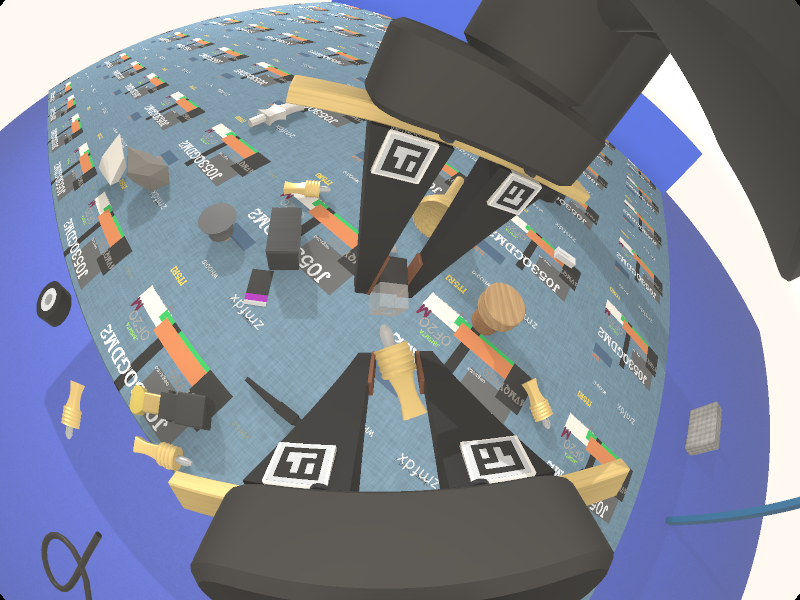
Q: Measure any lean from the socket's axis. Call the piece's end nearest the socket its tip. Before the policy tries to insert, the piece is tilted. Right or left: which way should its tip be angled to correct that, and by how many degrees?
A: Right, 18 degrees

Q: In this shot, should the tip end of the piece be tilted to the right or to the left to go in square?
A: It should be tilted to the right.

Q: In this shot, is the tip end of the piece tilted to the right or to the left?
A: It's tilted to the left.

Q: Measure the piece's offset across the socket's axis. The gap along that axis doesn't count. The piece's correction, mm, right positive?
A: 2.9 mm

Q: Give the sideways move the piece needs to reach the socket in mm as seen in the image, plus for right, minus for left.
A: +2.9 mm

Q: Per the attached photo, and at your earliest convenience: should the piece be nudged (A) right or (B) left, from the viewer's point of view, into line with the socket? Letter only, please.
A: A

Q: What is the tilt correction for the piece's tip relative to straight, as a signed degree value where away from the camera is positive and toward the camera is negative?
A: +6°
